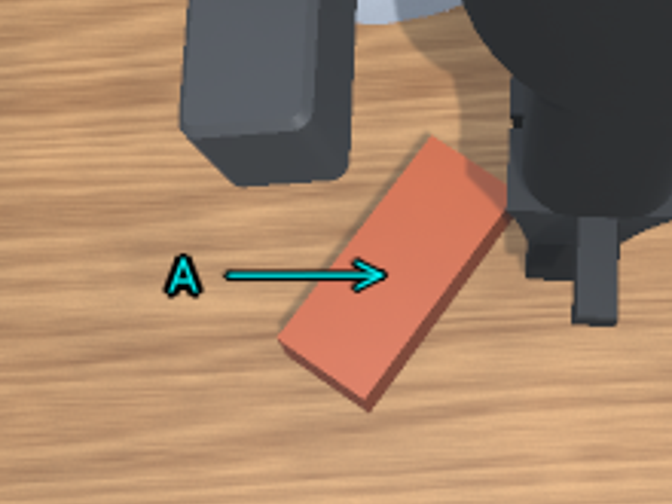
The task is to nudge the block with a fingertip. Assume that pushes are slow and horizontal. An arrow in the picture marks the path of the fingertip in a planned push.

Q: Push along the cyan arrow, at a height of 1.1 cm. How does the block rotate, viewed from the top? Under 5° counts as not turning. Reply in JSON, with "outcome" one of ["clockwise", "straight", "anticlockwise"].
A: {"outcome": "anticlockwise"}
